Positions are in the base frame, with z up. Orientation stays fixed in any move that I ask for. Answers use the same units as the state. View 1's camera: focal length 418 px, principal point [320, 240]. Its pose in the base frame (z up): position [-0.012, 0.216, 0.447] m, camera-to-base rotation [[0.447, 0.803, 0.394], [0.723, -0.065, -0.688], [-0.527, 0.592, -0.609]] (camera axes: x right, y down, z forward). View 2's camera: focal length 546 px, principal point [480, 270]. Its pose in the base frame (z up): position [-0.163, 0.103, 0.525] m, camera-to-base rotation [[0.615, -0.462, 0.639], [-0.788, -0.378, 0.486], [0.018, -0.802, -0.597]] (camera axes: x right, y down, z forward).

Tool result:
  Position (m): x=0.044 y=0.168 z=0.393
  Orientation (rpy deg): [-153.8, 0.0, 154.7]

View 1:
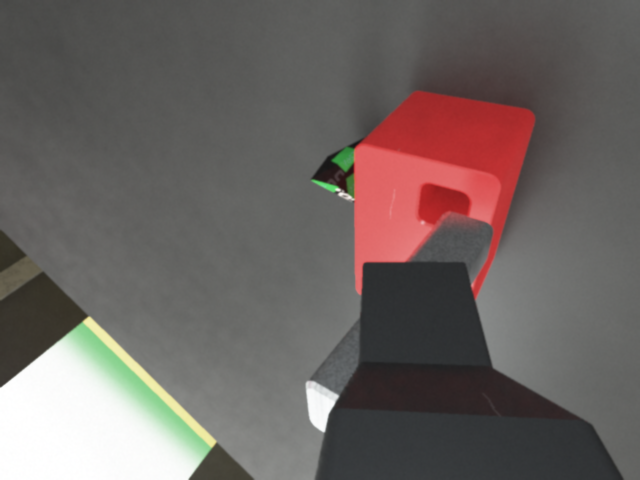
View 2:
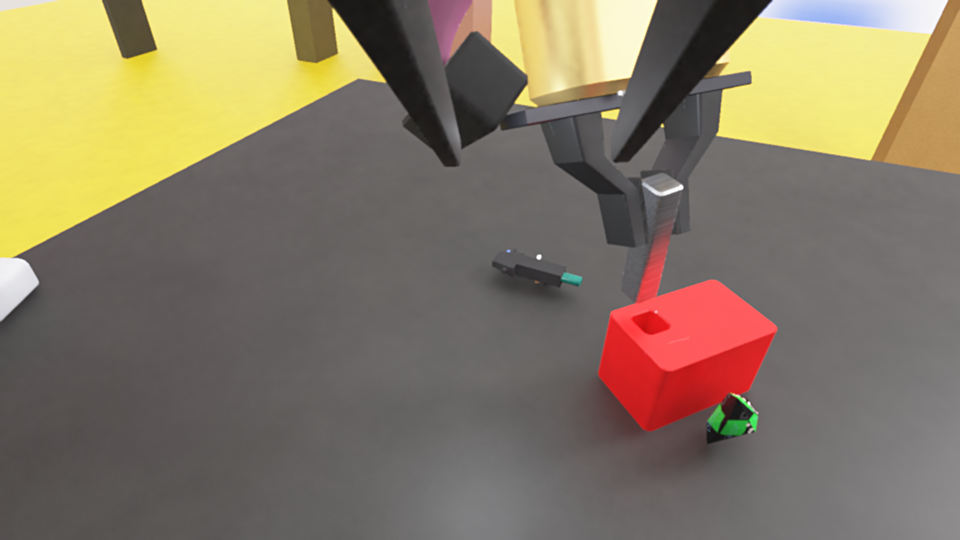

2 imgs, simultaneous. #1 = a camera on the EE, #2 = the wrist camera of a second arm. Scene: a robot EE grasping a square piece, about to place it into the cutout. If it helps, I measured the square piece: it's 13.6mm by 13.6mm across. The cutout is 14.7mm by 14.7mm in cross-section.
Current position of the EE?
x=0.044 y=0.168 z=0.393
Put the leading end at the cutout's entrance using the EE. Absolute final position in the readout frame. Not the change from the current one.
x=0.041 y=0.158 z=0.382
